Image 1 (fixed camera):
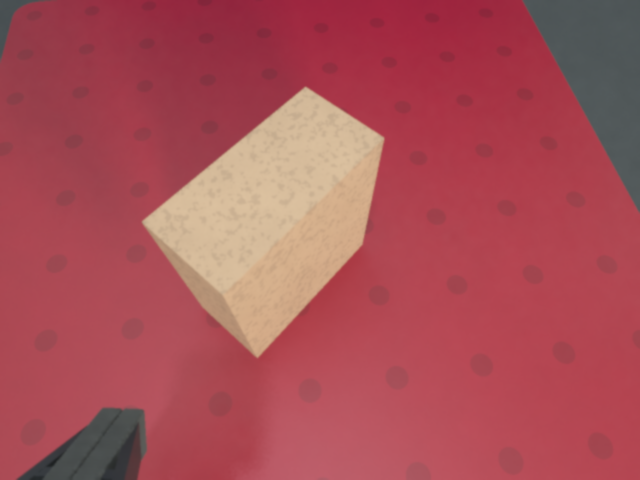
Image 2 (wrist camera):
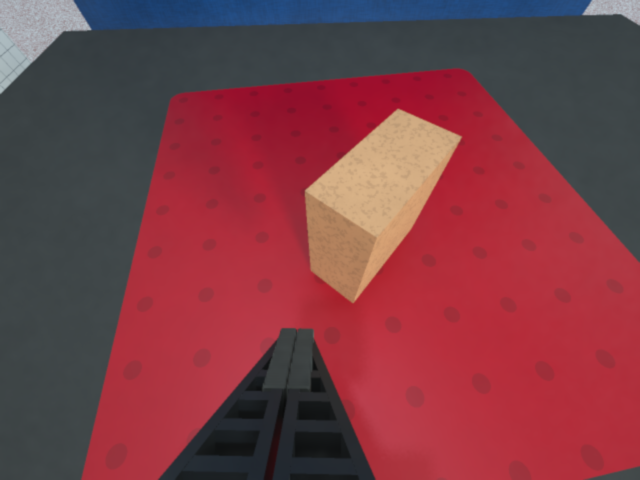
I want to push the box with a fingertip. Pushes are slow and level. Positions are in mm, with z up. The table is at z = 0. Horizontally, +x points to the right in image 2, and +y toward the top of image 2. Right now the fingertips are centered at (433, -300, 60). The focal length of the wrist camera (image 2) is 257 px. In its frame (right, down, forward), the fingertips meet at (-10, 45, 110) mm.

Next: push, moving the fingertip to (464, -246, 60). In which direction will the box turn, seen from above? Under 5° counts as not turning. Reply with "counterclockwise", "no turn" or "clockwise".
no turn

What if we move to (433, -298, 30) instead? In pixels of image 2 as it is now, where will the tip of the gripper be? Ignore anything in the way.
(301, 350)

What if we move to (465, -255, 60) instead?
(362, 252)
